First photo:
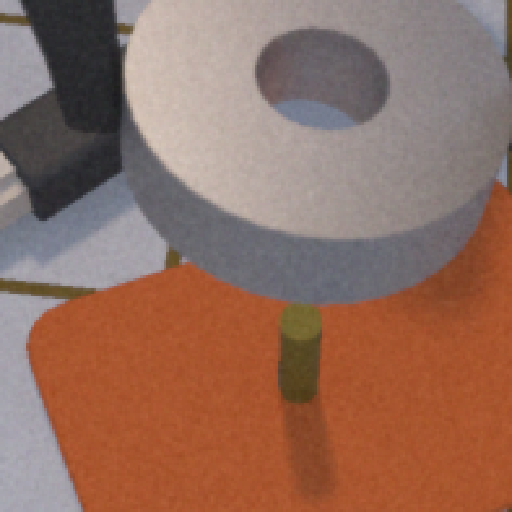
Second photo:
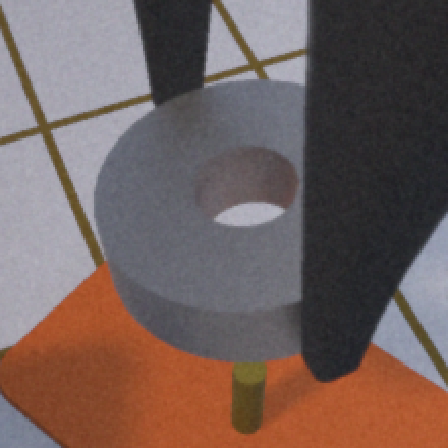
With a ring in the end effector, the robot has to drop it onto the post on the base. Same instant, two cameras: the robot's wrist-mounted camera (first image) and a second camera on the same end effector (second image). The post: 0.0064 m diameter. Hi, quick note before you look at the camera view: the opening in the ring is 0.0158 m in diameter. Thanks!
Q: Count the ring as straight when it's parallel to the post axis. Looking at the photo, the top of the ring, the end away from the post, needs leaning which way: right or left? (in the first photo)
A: left
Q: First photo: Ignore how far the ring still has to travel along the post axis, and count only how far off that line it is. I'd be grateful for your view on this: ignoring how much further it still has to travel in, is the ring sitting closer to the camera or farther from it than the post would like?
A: farther
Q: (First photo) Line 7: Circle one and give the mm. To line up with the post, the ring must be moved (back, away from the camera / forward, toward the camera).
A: Forward, toward the camera, 1 mm
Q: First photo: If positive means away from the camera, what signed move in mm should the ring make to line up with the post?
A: -1 mm
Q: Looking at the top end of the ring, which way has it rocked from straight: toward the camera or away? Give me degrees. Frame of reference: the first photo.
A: Away from the camera, 4°
